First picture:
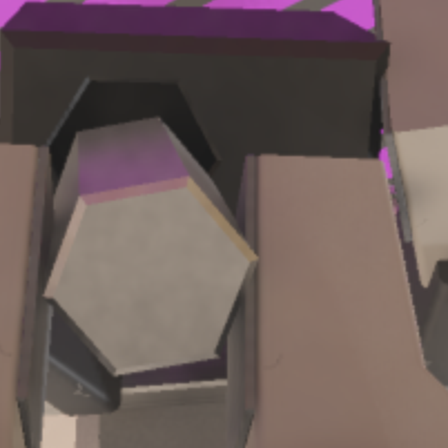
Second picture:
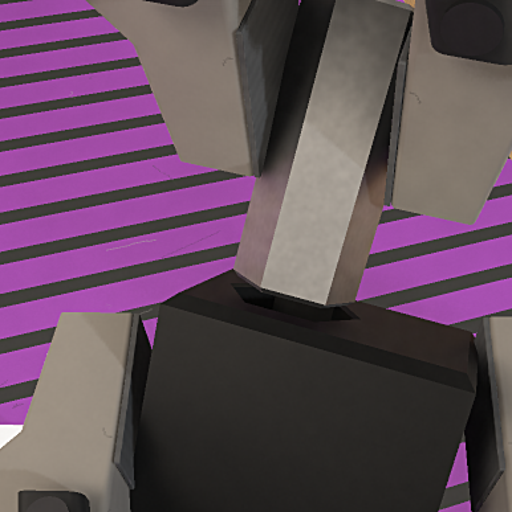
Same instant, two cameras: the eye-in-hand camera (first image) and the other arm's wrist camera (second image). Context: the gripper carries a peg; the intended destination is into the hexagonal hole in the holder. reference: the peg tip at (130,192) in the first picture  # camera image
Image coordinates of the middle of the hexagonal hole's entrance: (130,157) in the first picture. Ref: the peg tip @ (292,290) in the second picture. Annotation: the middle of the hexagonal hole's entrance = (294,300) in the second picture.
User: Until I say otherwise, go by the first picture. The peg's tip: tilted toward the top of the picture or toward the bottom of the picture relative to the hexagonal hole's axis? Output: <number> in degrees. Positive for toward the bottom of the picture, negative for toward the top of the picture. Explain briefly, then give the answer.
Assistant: Tip at (130,192)
30 mm back along its center line: (150,275)
If it were straight, that would be at (132,291)
The difference has a component of 15.2 px toward the top of the picture
At about 14.43 px/mm, that's 15.2 / 14.43 = 1.1 mm
Its back end leans asin(1.1 / 30) = 2° that way, so its tip points toward the bottom of the picture
Answer: 2
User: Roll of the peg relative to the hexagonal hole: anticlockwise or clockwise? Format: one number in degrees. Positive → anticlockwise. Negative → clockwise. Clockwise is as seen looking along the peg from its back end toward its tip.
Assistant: 12
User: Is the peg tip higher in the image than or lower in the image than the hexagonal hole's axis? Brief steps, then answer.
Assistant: Tip at (130,192), hexagonal hole at (130,157)
Gap along the axis ≈ 1.8 mm
Pushed straight in, it lands at (129,188)
Its miss has a component of 30.7 px toward the bottom of the picture
Scale that way ≈ 10.93 px/mm
Offset = 30.7 / 10.93 = 2.8 mm
Answer: Lower
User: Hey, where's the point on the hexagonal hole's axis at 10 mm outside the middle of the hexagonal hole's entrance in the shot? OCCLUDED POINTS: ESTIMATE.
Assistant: (131,180)
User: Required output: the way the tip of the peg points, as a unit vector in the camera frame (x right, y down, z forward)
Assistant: [0.00, -0.23, 0.97]
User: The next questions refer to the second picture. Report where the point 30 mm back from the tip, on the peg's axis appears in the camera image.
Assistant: (368,15)
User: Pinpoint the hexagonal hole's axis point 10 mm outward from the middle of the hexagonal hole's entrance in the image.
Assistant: (313,218)
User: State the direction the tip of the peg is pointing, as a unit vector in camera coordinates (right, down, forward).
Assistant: [-0.26, 0.92, 0.29]
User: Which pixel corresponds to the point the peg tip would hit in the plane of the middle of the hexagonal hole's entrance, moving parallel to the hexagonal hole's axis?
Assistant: (289,305)
